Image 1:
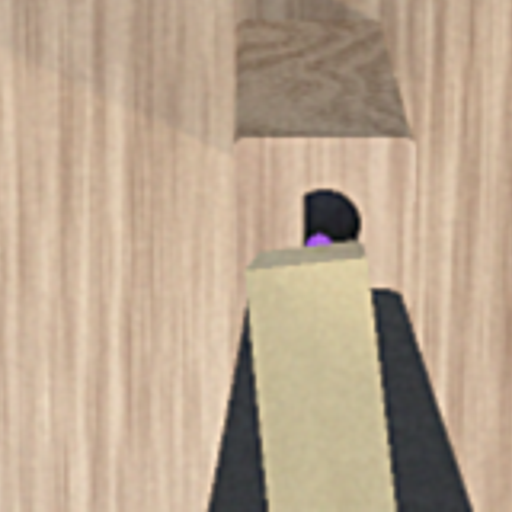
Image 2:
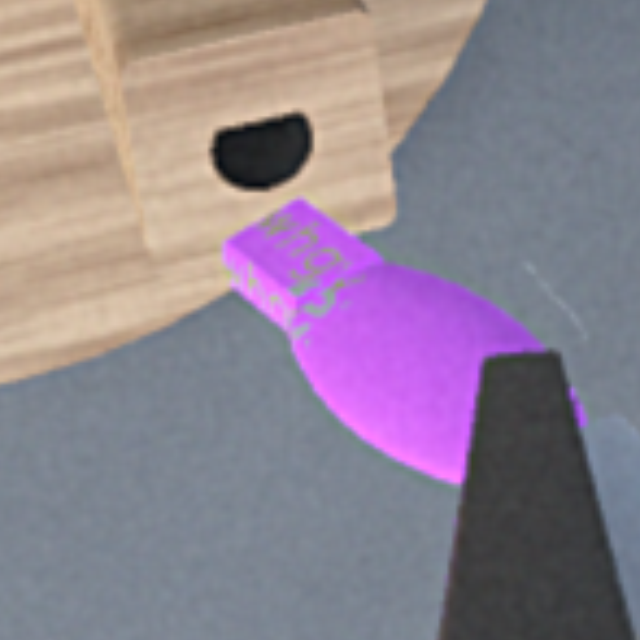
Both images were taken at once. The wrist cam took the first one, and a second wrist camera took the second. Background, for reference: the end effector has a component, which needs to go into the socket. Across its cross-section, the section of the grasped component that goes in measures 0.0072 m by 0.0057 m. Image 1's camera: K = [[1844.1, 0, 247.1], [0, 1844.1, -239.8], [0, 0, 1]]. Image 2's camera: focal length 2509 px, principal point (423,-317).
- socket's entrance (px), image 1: (323,224)
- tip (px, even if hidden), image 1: (326,294)
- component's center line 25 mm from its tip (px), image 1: (325,318)
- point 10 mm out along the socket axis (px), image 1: (328,265)
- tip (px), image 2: (268,242)
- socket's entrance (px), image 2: (262,146)
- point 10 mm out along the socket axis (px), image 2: (292,223)
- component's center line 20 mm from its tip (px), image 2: (440,377)
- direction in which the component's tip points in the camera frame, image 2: [-0.56, -0.22, 0.80]
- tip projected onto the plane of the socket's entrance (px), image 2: (234,150)
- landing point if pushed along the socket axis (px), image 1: (321,244)
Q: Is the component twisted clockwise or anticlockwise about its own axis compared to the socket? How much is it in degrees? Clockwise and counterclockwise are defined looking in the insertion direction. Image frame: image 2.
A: 6.4° anticlockwise
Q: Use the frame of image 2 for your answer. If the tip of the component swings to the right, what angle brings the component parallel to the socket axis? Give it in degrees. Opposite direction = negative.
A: 19.5
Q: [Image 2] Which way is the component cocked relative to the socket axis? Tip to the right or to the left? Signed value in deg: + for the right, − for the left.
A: -19.5
